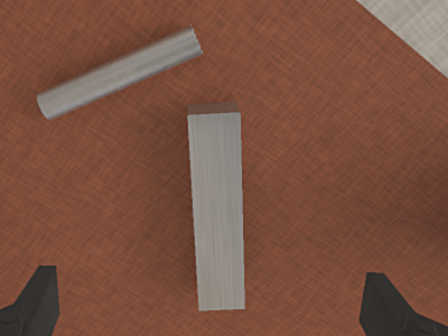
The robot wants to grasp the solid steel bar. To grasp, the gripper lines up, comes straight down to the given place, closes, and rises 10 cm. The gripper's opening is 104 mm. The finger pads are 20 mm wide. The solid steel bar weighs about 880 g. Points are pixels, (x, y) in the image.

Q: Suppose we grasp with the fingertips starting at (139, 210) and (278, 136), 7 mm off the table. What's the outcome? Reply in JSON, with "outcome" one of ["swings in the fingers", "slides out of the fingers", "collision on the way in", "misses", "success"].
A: {"outcome": "swings in the fingers"}
